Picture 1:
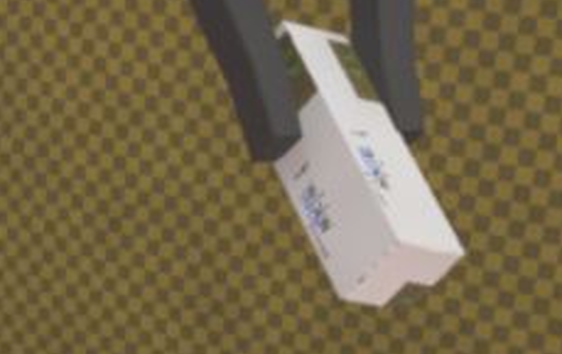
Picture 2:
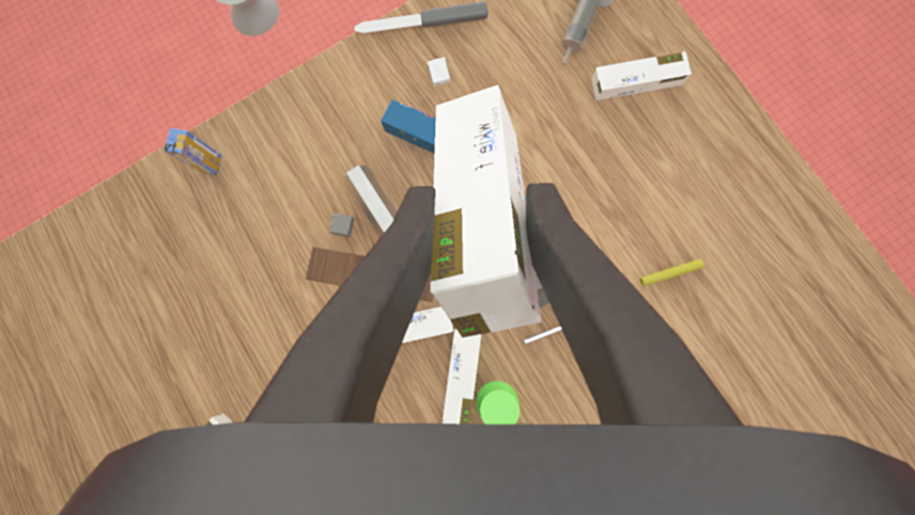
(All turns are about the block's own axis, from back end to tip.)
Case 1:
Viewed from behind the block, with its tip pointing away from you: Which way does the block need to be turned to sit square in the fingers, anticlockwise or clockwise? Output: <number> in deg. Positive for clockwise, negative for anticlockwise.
18
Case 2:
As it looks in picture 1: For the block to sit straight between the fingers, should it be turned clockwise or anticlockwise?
Anticlockwise
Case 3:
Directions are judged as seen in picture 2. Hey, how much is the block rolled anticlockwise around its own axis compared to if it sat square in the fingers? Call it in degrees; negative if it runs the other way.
18
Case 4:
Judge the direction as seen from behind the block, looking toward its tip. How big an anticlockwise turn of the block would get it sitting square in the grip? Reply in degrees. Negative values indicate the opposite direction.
-18
